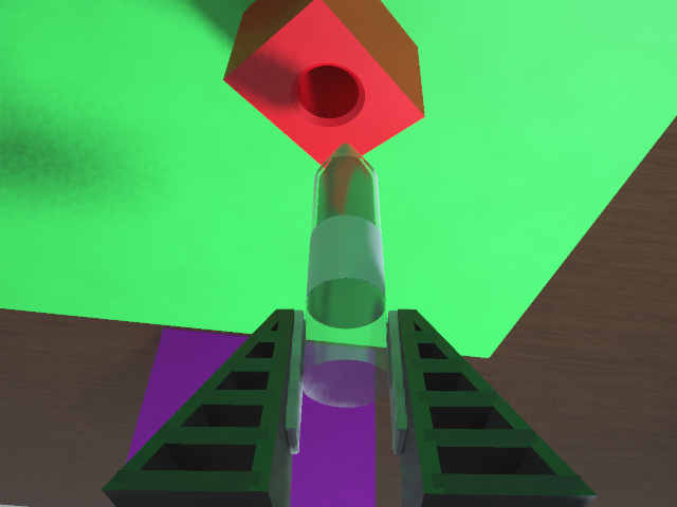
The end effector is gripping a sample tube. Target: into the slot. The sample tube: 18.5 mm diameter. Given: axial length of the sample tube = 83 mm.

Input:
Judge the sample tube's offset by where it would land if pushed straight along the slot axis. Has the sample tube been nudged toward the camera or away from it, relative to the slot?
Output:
Away from it
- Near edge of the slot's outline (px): (329, 69)
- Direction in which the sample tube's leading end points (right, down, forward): [0.02, -0.71, 0.70]
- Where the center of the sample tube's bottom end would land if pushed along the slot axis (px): (347, 111)
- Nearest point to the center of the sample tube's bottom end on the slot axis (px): (324, 133)
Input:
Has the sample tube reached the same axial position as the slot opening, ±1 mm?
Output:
No
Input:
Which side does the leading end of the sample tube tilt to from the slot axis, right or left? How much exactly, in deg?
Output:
Left, 1.2°
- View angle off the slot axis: 35.1°
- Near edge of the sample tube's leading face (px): (346, 143)
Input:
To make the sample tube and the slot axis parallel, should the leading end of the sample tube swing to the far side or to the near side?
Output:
Near side
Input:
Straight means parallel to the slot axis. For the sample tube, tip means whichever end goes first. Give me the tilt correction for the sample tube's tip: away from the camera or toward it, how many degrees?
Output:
Toward the camera, 6.0°
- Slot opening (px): (327, 96)
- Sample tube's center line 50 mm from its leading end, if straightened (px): (340, 278)
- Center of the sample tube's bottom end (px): (345, 149)
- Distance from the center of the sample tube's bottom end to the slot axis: 8.7 mm
